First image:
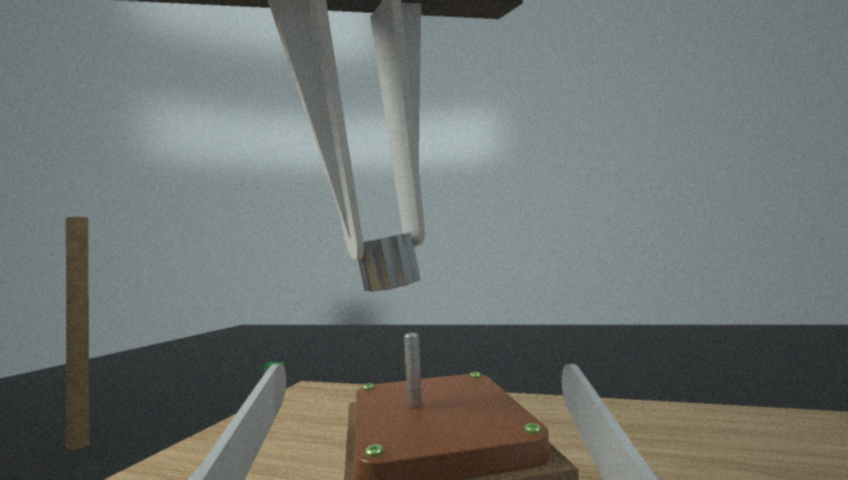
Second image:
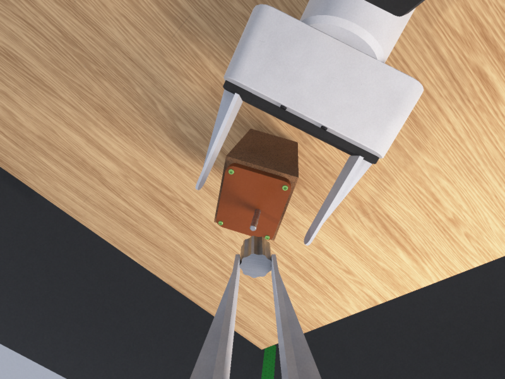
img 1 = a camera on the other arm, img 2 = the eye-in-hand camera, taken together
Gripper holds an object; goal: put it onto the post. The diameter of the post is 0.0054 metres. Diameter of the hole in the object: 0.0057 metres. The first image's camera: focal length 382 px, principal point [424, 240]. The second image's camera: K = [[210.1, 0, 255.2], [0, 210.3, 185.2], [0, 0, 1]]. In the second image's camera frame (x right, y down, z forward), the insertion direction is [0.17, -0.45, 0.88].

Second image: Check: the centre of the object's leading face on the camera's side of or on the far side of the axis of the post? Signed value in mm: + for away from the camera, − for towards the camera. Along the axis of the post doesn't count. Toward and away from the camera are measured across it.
0

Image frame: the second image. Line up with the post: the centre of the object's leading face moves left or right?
Left

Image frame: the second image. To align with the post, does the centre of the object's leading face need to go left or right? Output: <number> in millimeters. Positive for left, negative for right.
6

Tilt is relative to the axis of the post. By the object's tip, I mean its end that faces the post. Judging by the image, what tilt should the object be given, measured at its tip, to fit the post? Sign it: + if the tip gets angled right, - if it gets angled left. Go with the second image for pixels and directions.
9°

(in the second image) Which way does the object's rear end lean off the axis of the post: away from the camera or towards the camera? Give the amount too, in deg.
Towards, 4°

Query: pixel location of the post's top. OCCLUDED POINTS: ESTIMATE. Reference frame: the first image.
[411, 334]

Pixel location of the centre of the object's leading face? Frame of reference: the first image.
[393, 284]

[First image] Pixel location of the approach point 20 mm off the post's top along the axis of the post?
[408, 281]

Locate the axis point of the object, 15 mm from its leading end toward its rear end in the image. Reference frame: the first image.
[385, 245]

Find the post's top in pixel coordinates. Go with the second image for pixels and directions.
[252, 228]

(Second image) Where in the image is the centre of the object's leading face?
[255, 247]

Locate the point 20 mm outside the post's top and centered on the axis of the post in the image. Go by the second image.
[247, 245]

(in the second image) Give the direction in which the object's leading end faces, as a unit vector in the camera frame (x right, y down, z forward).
[0.00, -0.43, 0.90]

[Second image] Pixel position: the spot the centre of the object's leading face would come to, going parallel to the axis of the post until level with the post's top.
[259, 230]

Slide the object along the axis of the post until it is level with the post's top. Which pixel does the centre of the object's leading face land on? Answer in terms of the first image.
[395, 335]
